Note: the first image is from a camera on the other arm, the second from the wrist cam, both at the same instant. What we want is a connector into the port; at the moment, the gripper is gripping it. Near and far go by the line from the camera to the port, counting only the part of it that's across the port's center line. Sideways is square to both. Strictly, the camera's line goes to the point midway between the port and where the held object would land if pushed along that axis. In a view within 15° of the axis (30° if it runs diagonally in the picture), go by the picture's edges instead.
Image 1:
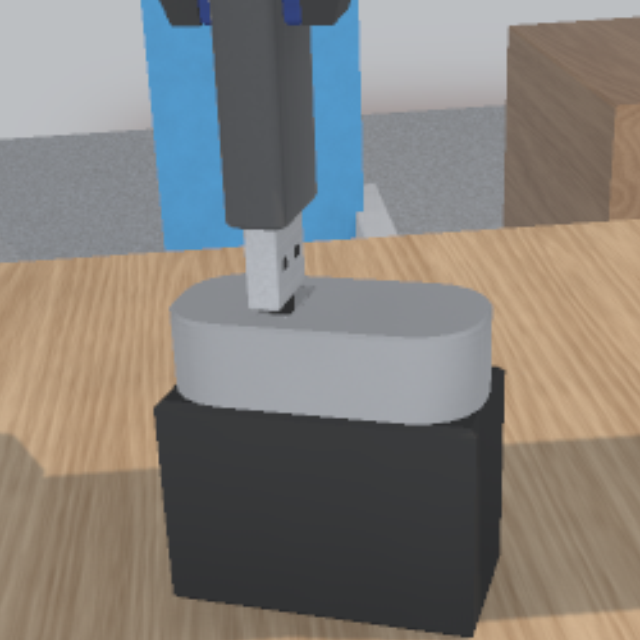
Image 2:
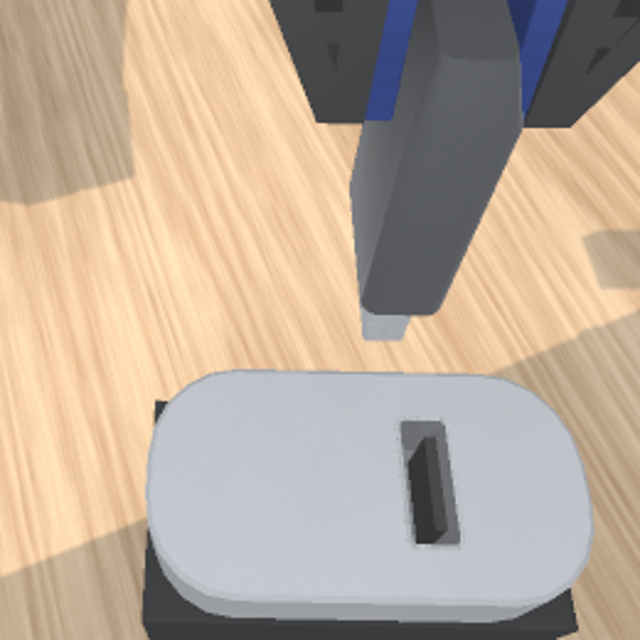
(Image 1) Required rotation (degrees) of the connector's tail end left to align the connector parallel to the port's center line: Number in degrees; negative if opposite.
0
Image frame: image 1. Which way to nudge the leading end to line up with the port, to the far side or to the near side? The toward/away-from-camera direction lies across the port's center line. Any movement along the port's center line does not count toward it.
far side
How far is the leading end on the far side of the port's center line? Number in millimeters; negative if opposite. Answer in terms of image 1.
-19.1
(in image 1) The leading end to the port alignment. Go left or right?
right
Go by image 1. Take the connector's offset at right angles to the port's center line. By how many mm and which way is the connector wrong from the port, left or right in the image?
1.2 mm left
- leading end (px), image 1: (277, 294)
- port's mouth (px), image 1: (285, 300)
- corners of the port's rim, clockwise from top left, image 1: (282, 285), (314, 287), (289, 315), (256, 313)
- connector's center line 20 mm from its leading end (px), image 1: (269, 152)
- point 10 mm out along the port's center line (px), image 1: (282, 237)
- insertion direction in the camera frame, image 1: [0.06, 0.89, 0.45]
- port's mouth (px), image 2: (429, 480)
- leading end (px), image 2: (377, 292)
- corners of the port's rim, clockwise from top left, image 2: (399, 420), (444, 421), (461, 545), (412, 544)
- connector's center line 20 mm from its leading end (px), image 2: (404, 205)
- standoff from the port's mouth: 7.9 mm
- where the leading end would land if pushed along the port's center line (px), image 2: (367, 318)
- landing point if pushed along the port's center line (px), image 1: (280, 347)
